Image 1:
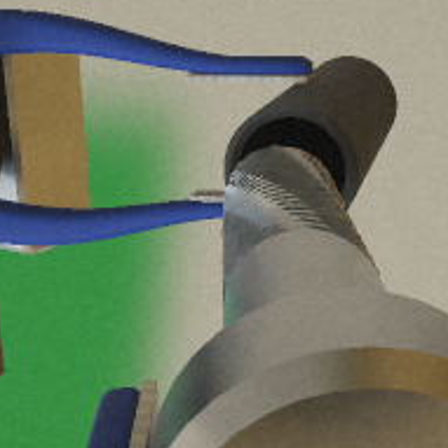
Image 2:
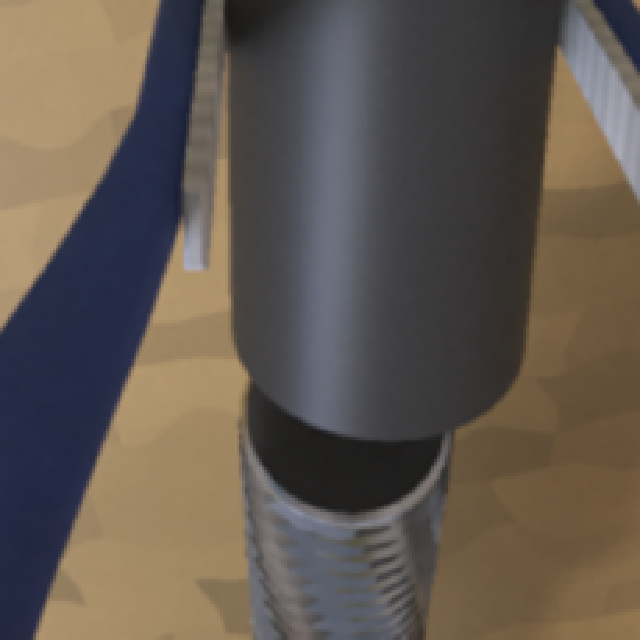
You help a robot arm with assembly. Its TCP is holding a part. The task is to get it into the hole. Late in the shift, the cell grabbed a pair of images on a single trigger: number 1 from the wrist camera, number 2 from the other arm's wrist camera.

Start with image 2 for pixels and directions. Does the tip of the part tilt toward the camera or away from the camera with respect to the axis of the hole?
Toward
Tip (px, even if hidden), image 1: (278, 199)
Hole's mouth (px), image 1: (290, 172)
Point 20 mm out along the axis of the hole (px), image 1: (267, 199)
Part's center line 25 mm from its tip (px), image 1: (287, 236)
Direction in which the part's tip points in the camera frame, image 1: [0.01, -0.32, 0.95]
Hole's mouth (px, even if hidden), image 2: (376, 319)
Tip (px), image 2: (345, 410)
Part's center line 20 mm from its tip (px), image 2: (342, 516)
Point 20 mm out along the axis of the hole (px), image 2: (369, 487)
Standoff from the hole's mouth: 10.3 mm
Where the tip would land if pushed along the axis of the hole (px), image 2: (348, 320)
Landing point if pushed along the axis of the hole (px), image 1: (289, 185)
